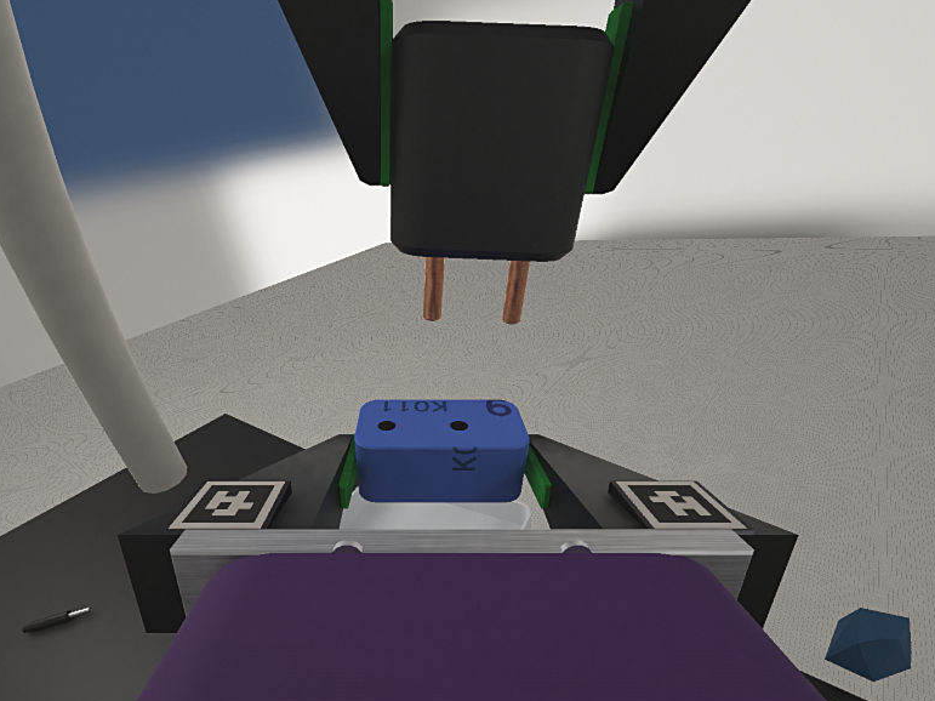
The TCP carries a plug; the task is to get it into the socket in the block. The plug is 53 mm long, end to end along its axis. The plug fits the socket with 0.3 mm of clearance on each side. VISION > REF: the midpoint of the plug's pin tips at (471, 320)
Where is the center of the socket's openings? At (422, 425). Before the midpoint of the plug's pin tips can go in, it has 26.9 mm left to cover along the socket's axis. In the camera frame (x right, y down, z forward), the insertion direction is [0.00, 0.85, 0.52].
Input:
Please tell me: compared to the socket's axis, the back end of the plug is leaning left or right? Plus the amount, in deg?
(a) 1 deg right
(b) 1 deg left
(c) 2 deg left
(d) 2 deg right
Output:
d

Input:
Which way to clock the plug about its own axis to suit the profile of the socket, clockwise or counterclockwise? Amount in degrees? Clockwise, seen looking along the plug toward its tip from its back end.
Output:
counterclockwise, 2 deg

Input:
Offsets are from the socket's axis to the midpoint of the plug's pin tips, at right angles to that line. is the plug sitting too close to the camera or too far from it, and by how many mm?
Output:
too far from the camera, 6.0 mm

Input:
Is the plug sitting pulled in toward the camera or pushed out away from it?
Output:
Pushed out away from the camera, 6.0 mm.

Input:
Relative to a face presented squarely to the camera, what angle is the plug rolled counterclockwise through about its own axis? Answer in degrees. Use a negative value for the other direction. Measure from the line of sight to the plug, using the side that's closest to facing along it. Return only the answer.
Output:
7

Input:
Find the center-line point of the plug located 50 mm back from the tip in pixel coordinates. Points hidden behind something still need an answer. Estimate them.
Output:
(498, 56)

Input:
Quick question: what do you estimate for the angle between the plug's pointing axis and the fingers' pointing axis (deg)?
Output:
0 deg

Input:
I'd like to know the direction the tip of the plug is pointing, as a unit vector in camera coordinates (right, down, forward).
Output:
[-0.03, 0.85, 0.52]

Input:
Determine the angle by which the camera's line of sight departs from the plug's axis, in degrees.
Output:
71 deg

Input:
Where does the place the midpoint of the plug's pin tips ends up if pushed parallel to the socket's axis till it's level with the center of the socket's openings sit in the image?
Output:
(464, 415)
